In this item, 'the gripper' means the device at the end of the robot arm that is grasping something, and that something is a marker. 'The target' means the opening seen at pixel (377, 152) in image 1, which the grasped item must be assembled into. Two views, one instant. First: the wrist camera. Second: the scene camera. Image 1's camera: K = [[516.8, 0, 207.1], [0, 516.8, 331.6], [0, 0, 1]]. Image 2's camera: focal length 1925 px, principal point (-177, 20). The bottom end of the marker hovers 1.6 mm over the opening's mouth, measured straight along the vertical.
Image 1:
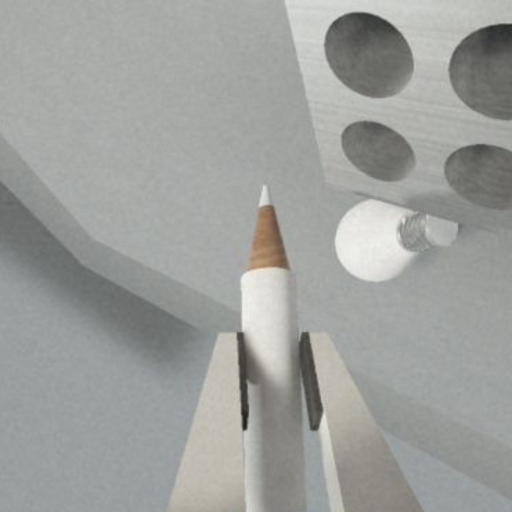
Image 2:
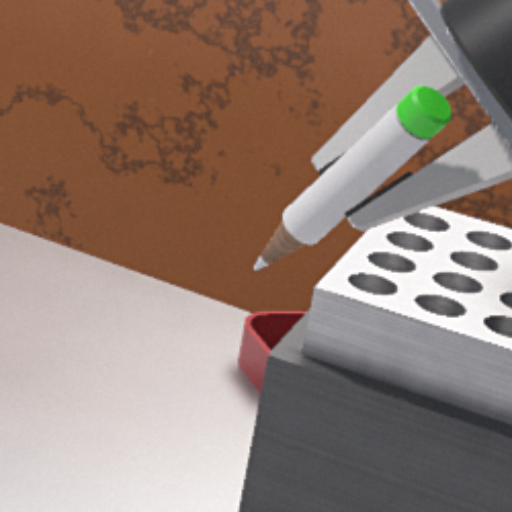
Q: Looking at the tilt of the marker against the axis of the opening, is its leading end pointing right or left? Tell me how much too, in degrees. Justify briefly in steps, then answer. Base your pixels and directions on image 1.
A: Leading end at (265, 186)
50 mm back along its center line: (271, 377)
If it were straight, that would be at (153, 342)
The difference has a component of 116.0 px right
At about 4.21 px/mm, that's 116.0 / 4.21 = 27.6 mm
Its tail end leans asin(27.6 / 50) = 34° that way, so its leading end points left
So: left, 34°
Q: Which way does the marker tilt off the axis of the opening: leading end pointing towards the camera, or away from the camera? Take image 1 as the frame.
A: away
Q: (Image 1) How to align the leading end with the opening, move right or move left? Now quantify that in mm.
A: right, 16.0 mm
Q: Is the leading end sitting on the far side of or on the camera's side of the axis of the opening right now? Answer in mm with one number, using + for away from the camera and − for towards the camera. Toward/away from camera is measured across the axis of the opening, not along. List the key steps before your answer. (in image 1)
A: Image 1: leading end at (265, 186), opening at (377, 152)
Image 2: leading end at (255, 268), opening at (373, 284)
Let g be the gap along the axis, d the offset away from image 1's camera, and s the offset to the right in image 1
s ≈ -16.0 mm
In image 1 it looks 20.5 mm out along the axis: 0.81 g + 0.59 d + 0.05 s = 20.5
In image 2 it looks -3.6 mm out along the axis: 0.92 g - 0.28 d - 0.28 s = -3.6
Solving: g = 1.6 mm, d = 34.0 mm
So: 34.0
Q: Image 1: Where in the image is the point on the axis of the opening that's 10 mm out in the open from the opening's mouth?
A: (351, 191)
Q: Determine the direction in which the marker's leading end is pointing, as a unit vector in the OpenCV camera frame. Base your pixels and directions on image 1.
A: [0.00, -0.97, 0.25]
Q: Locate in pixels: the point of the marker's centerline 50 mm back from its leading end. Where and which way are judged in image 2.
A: (350, 180)
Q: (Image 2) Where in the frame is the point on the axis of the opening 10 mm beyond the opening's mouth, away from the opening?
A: (379, 255)
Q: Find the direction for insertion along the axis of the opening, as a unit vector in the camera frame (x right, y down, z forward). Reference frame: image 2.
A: [-0.10, 0.94, 0.31]
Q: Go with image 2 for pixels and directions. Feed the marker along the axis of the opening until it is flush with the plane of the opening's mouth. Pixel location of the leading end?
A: (254, 273)
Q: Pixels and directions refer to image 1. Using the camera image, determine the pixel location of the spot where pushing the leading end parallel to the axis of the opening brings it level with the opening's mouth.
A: (269, 181)
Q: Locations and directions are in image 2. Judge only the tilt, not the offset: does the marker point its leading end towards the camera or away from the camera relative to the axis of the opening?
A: away
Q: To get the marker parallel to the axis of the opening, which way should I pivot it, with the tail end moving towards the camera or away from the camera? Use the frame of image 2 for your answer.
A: away
